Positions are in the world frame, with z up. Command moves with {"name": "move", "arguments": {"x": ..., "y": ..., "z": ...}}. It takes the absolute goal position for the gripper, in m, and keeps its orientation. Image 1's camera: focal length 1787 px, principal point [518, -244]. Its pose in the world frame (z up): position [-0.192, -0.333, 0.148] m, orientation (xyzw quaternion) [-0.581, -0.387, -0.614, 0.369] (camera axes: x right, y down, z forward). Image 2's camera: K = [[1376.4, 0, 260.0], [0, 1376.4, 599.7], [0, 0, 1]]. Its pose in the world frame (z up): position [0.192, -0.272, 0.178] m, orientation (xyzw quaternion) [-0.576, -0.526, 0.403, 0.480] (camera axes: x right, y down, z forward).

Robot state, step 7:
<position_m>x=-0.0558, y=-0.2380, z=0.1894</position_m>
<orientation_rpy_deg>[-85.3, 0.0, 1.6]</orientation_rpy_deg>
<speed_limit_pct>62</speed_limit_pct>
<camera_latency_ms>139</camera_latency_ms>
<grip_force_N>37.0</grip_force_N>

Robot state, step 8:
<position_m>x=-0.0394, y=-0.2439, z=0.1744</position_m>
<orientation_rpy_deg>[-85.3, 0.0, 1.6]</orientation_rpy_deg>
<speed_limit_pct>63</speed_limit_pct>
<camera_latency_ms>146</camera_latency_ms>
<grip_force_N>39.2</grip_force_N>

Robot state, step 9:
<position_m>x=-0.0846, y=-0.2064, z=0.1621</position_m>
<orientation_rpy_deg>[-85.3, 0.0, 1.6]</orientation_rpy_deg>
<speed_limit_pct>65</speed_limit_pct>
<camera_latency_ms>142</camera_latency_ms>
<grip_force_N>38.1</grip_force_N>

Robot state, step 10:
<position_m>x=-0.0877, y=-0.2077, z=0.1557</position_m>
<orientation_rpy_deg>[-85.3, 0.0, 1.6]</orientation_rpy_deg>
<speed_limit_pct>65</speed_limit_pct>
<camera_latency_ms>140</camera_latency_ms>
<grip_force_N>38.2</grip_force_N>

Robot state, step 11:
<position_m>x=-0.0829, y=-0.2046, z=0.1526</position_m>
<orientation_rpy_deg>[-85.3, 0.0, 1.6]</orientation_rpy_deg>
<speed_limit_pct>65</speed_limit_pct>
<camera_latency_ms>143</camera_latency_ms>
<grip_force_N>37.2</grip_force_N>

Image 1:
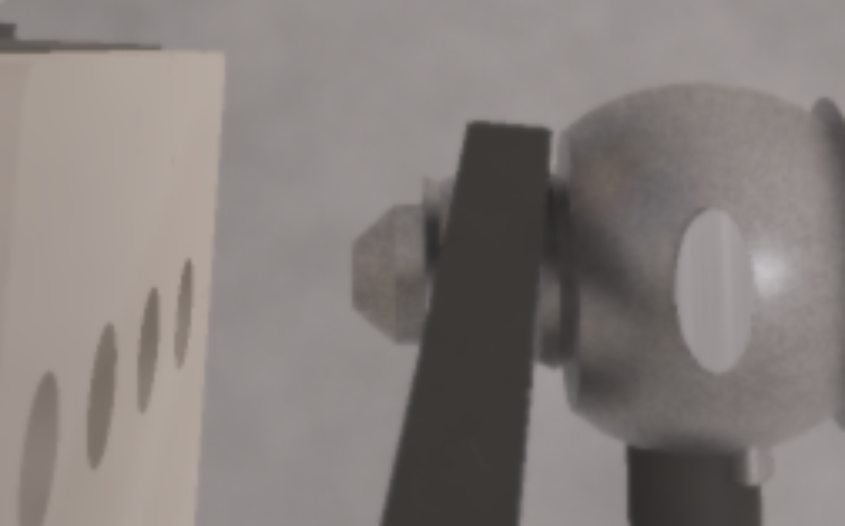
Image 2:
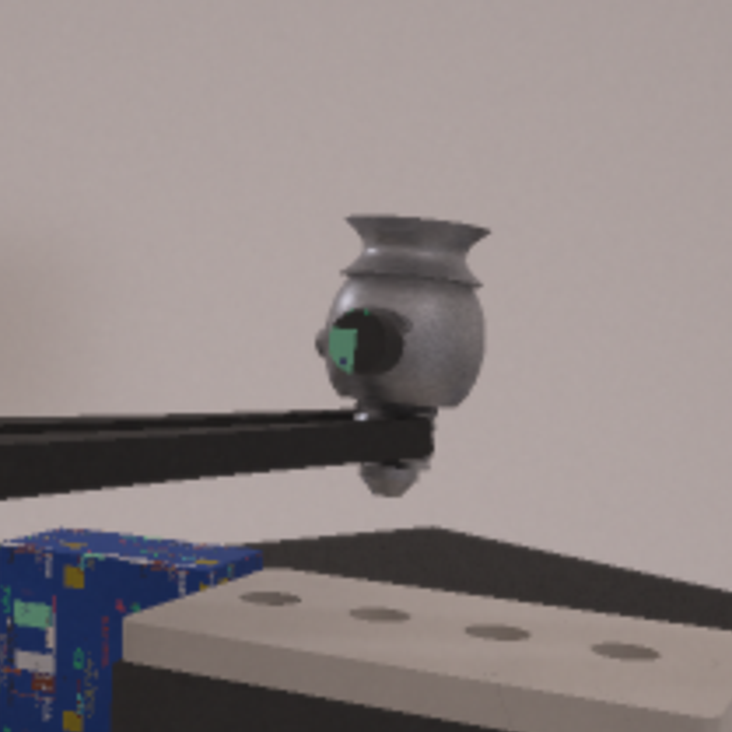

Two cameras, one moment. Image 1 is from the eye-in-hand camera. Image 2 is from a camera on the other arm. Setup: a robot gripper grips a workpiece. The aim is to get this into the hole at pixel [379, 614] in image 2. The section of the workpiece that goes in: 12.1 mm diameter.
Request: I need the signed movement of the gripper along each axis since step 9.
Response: x=0.0017, y=0.0018, z=-0.0095
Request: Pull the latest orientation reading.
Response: [-85.3, 0.0, 1.6]
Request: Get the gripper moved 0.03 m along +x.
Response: {"name": "move", "arguments": {"x": -0.0529, "y": -0.2046, "z": 0.1526}}
